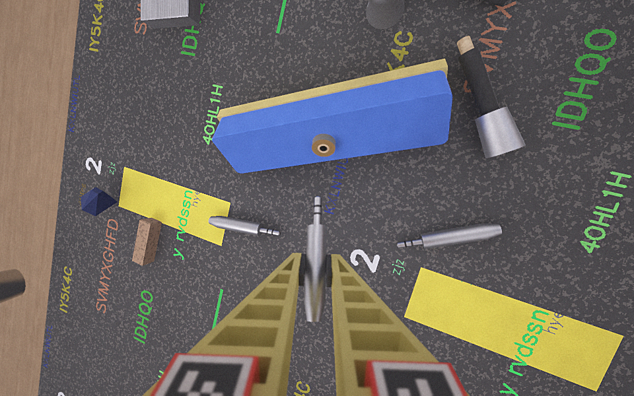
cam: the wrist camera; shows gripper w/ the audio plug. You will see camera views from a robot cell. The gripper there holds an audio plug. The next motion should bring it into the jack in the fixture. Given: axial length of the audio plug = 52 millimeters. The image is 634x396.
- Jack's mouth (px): (323, 148)
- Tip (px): (318, 197)
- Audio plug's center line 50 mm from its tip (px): (314, 316)
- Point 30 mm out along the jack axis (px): (318, 195)
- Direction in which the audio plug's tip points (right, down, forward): [0.03, -0.93, 0.37]
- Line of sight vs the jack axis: 44.3 deg
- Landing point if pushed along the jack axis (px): (322, 151)
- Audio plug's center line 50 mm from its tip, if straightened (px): (306, 312)

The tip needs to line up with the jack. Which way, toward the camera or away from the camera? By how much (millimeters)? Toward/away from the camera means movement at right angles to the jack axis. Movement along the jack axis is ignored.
Toward, 1.9 mm

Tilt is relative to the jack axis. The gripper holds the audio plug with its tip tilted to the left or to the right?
The tip is tilted to the left.

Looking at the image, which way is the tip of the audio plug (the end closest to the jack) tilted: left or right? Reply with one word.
left

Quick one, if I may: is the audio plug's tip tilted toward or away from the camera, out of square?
Toward

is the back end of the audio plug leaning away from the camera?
yes
